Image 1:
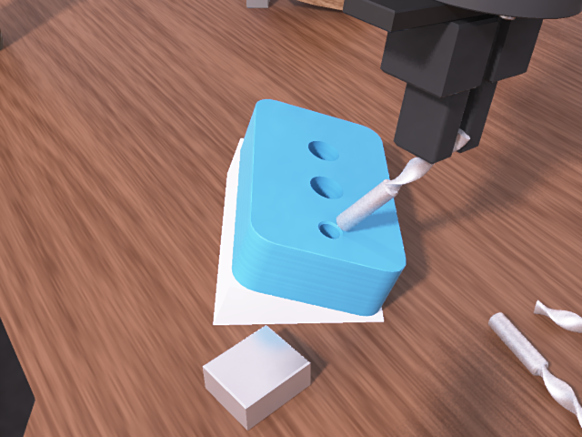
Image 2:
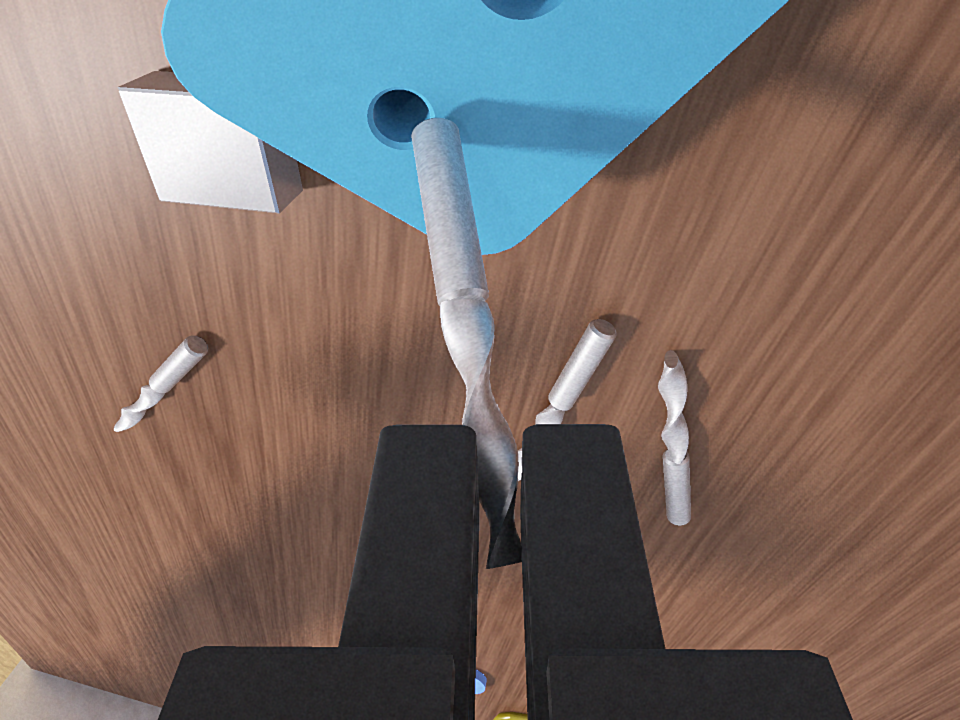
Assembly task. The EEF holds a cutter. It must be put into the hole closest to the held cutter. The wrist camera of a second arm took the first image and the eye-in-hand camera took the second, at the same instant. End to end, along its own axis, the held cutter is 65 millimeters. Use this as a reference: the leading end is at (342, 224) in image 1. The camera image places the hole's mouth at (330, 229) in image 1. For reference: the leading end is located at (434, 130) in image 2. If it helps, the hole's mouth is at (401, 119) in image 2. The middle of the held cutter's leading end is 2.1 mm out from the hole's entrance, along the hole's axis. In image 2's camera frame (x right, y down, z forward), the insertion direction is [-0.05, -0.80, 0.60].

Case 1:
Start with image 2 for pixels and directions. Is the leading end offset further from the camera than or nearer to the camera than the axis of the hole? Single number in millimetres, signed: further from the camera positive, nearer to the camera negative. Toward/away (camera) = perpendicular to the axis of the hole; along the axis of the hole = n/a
0.1

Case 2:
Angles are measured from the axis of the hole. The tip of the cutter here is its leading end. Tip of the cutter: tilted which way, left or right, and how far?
9° to the left

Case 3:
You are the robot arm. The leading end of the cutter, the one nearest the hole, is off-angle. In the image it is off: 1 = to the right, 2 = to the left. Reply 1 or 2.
2

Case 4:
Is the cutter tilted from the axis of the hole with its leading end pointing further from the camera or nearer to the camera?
nearer

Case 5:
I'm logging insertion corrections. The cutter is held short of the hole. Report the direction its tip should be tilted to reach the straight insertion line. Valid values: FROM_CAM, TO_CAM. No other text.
FROM_CAM

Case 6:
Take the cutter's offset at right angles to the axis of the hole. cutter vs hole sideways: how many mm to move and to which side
5.2 mm, left

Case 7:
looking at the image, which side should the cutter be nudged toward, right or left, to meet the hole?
left
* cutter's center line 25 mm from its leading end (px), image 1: (384, 192)
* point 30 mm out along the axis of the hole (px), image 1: (358, 171)
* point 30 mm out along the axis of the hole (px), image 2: (394, 251)
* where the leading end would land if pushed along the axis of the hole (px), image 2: (434, 122)
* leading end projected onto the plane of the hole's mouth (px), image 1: (340, 228)

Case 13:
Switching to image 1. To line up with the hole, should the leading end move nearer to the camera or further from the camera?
nearer

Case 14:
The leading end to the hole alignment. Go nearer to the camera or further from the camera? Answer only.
nearer

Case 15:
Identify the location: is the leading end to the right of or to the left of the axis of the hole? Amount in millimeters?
3.2 mm right

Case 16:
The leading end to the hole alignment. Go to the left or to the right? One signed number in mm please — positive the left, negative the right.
3.2
